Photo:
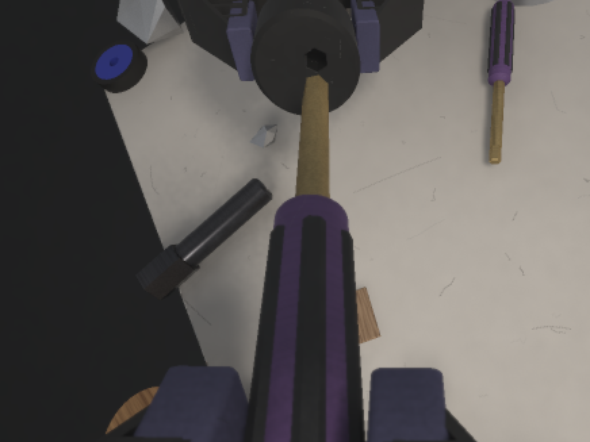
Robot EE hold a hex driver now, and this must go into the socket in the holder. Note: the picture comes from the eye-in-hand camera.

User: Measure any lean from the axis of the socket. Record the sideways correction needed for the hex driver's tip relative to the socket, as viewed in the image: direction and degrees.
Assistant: Left, 1.7°

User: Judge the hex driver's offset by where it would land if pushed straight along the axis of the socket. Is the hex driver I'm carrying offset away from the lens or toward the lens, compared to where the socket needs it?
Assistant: It's offset toward the lens.

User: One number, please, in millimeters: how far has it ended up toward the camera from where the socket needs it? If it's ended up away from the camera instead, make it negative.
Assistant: +3 mm

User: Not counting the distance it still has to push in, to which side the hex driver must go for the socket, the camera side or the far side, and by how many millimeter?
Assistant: To the far side, 3 mm.

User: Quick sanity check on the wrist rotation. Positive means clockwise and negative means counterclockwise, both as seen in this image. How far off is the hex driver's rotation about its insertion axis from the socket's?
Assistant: 19.7°
